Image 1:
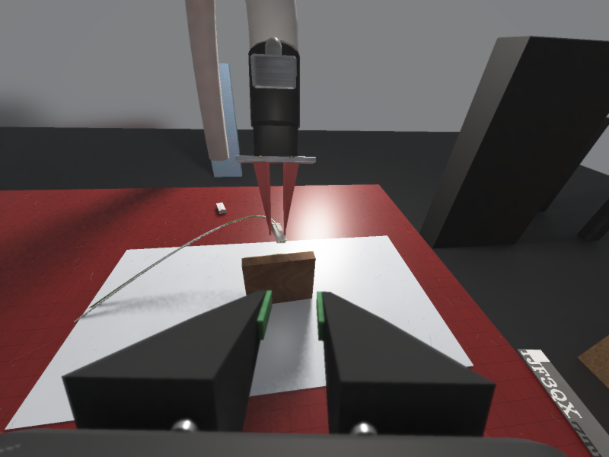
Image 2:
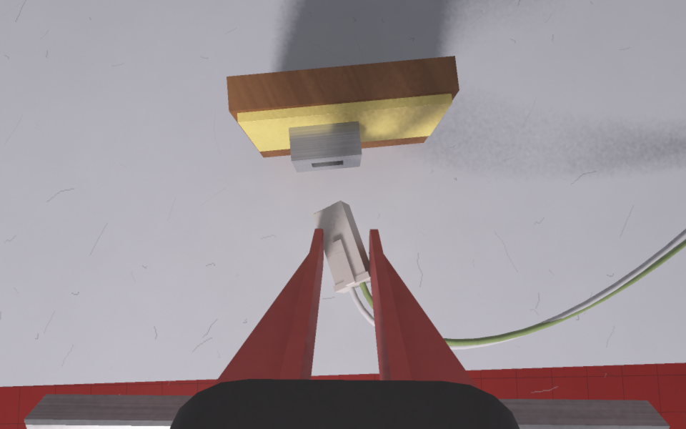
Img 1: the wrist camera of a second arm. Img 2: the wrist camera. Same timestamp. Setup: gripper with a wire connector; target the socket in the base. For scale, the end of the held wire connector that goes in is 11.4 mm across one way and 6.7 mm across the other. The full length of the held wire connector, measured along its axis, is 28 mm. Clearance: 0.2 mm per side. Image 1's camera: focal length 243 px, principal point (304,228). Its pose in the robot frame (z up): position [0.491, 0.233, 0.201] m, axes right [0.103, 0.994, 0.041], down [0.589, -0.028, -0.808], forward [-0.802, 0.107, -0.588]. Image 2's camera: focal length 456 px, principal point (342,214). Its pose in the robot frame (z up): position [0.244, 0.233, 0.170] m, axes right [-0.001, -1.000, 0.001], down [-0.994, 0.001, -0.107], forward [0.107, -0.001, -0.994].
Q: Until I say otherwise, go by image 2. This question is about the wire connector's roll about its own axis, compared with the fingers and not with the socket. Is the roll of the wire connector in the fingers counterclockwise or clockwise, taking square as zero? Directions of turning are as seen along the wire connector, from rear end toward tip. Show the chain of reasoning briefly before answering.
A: Across its tip, its midline runs from (317,216) to (344,202)
Square in the fingers, that would run from (314,213) to (346,204)
So it's rolled about 26° counterclockwise
Answer: counterclockwise

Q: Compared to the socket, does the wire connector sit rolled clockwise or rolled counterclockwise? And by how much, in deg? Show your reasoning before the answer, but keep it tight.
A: Across its tip, its midline runs from (317,216) to (344,202)
Matched to the socket, that would run from (315,214) to (346,204)
So it's rolled about 23° counterclockwise
Answer: counterclockwise, 23 degrees

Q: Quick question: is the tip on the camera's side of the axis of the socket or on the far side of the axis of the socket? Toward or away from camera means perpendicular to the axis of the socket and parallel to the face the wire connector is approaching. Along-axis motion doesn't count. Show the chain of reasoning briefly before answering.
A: Image 2: tip at (330,209), socket at (327,164)
Image 1: tip at (282,241), socket at (284,259)
Let g be the gap along the axis, d the offset away from image 2's camera, and s the offset to the right in image 2
s ≈ -0.4 mm
In image 2 it looks 15.5 mm out along the axis: 0.98 g + 0.22 d = 15.5
In image 1 it looks 21.3 mm out along the axis: 0.69 g - 0.72 d + 0.08 s = 21.3
Solving: g = 18.5 mm, d = -11.9 mm
Answer: camera's side

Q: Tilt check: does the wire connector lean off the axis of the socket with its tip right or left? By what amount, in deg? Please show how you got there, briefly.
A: Tip at (330,209)
20 mm back along its center line: (348,262)
If it were straight, that would be at (336,267)
The difference has a component of 12.9 px right
At about 2.98 px/mm, that's 12.9 / 2.98 = 4.3 mm
Its rear end leans asin(4.3 / 20) = 12° that way, so its tip points left
Answer: left, 12 degrees

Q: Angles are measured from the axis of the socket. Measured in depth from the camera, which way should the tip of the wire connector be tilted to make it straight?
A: Toward the camera

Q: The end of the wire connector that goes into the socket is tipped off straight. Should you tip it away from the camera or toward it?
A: toward
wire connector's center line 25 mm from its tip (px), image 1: (275,226)
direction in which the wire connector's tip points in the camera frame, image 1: [0.39, 0.73, -0.56]
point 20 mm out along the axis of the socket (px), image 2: (332,216)
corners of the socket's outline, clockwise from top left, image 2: (311,163), (343,160), (343,164), (312,167)
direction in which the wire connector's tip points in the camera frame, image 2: [-0.31, -0.89, 0.34]
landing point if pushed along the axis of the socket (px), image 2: (325,156)
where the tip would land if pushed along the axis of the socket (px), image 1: (284,251)
